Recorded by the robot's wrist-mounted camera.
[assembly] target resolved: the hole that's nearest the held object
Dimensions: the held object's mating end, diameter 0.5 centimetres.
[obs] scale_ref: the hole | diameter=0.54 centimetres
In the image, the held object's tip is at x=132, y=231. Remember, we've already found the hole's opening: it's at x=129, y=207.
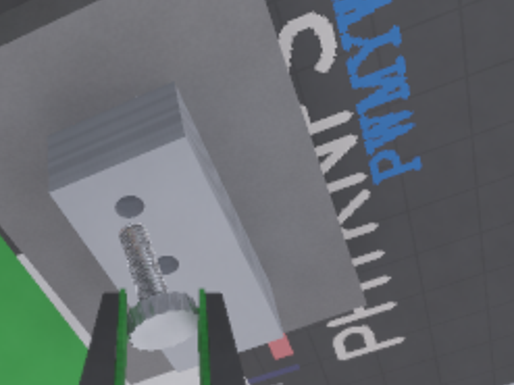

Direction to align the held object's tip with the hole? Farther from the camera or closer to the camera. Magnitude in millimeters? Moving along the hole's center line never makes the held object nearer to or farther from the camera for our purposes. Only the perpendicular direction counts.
farther, 4 mm
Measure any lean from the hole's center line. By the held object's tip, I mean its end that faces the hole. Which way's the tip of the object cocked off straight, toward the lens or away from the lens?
Toward
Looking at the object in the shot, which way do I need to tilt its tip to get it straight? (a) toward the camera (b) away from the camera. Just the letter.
b
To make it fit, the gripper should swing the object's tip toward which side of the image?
Right
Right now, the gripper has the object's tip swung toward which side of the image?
Left
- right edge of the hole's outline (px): x=144, y=205
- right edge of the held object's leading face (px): x=145, y=227
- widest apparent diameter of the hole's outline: 30 px
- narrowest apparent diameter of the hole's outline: 22 px
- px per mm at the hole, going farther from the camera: 4.2
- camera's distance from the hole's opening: 14.9 cm
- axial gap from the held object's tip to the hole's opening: 10 mm
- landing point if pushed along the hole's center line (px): x=127, y=191
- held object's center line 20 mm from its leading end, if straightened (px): x=143, y=319
